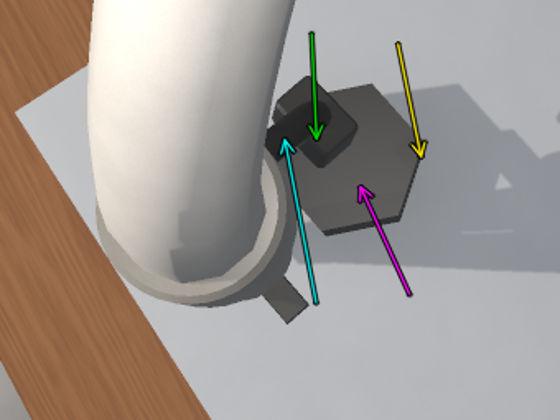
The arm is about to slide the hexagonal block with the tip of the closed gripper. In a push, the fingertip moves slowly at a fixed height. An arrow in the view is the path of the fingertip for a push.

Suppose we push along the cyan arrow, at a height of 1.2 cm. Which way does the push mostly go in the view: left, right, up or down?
up

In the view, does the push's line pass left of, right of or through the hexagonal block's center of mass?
Left of it

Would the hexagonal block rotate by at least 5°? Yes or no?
Yes
